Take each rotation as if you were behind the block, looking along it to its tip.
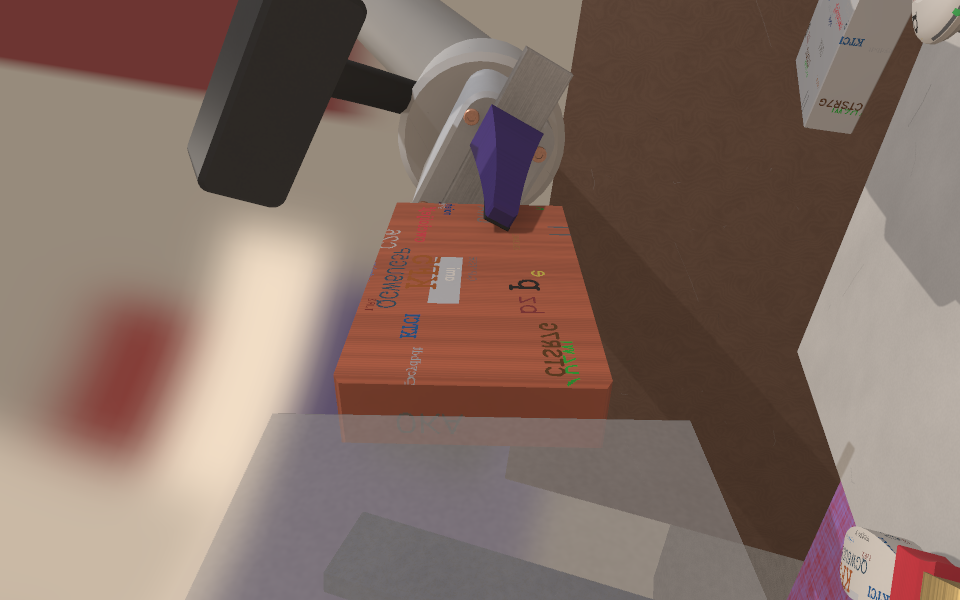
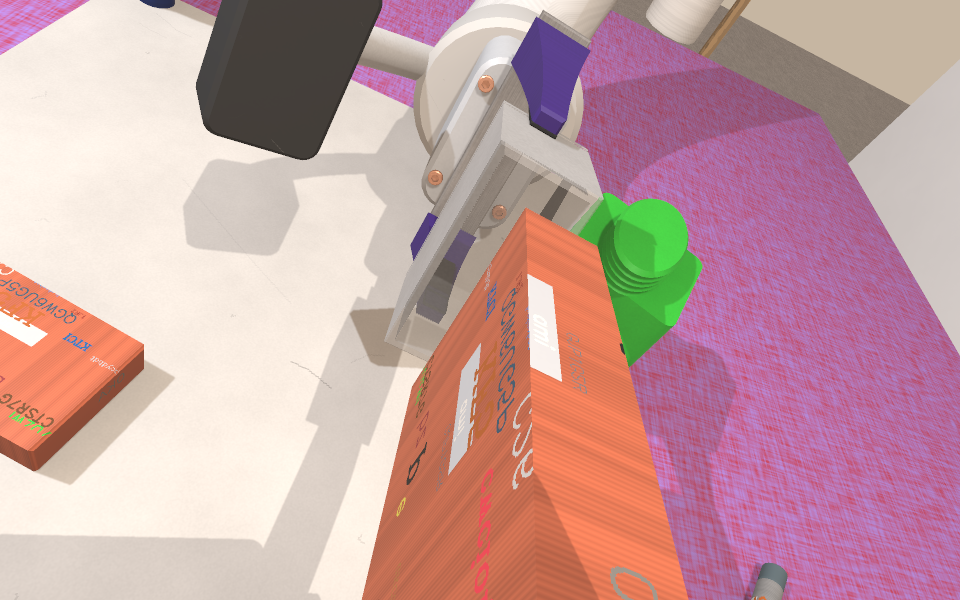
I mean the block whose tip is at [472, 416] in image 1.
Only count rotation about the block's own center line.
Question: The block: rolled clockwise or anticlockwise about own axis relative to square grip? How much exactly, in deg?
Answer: 28° clockwise
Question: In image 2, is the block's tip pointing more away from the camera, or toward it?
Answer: away
